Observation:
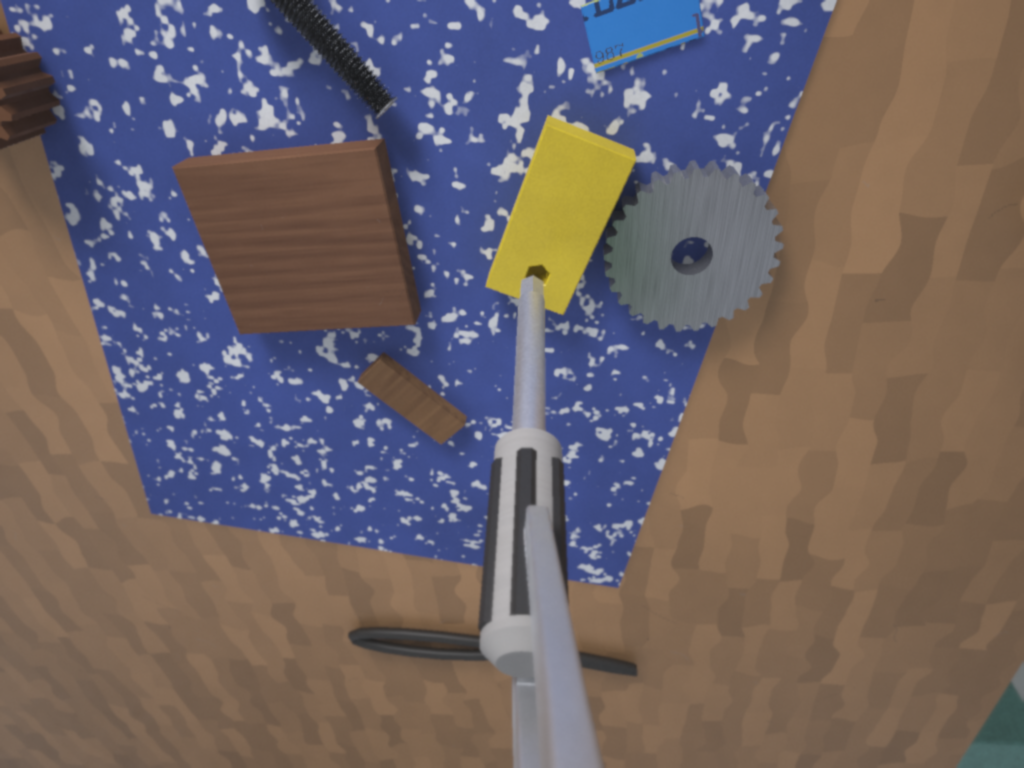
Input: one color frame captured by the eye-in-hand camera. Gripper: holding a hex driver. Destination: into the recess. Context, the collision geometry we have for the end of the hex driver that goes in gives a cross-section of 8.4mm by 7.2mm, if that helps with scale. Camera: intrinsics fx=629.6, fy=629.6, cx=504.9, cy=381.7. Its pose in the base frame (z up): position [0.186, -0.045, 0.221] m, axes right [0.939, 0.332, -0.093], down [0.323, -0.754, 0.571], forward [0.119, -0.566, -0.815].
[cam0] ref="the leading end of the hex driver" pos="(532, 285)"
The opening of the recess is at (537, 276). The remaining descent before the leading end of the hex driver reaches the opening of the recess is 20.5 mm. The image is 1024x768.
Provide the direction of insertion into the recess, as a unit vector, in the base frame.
[0.00, 0.00, -1.00]
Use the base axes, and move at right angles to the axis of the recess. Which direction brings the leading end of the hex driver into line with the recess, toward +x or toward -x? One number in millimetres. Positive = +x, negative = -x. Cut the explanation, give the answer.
2.9
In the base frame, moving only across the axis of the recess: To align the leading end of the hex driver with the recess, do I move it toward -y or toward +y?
-y
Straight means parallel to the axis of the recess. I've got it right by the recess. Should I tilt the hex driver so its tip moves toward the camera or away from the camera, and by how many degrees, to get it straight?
Tip away from the camera, 5°
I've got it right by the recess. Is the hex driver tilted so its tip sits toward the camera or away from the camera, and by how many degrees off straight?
Tip toward the camera, 5°
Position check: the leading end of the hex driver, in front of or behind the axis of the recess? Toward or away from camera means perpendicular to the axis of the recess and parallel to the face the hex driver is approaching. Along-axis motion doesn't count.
in front
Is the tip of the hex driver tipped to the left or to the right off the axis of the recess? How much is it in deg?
3° left
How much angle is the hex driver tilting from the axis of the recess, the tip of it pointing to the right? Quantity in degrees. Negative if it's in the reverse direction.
-3
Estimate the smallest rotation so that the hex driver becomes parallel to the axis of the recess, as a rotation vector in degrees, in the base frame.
[-4, -4, 0]
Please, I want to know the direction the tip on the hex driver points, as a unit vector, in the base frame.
[-0.08, 0.07, -0.99]
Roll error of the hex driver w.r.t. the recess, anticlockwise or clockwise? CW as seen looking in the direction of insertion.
anticlockwise
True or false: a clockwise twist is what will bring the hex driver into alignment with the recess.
True
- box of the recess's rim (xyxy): [525, 265, 549, 286]
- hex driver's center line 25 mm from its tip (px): (531, 330)
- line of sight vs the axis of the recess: 25°
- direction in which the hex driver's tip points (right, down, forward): [0.04, -0.65, 0.76]
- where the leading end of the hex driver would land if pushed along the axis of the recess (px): (535, 259)
